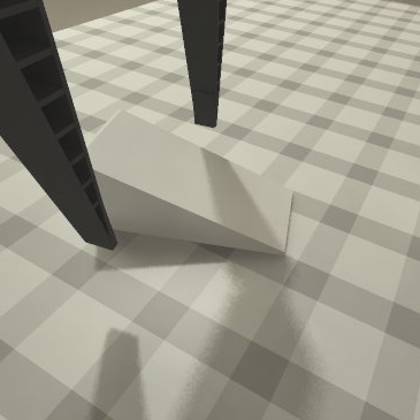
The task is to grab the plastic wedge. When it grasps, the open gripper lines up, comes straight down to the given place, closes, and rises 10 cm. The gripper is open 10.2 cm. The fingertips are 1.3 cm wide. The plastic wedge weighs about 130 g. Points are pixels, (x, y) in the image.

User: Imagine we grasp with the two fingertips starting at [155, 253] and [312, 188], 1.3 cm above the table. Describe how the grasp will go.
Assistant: It slips out of the fingers as they lift.
